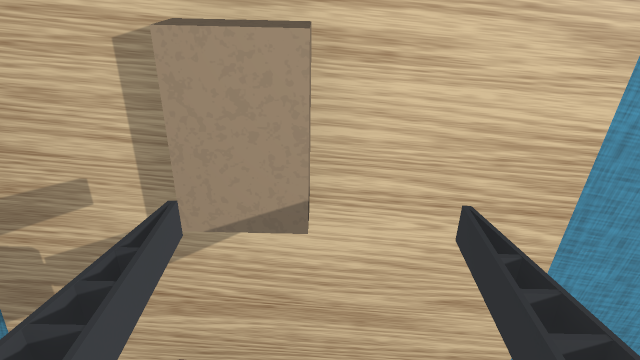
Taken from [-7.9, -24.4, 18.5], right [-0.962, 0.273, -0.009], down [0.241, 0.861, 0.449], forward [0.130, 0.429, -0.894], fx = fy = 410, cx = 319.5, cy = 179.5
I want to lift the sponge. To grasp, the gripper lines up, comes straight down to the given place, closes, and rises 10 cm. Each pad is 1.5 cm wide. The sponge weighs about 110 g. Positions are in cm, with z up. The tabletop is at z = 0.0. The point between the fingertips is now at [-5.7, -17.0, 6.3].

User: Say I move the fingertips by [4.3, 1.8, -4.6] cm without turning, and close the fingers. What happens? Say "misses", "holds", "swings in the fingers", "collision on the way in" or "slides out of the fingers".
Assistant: holds

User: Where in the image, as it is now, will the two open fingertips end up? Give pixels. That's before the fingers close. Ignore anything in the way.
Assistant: [143, 218] and [345, 222]
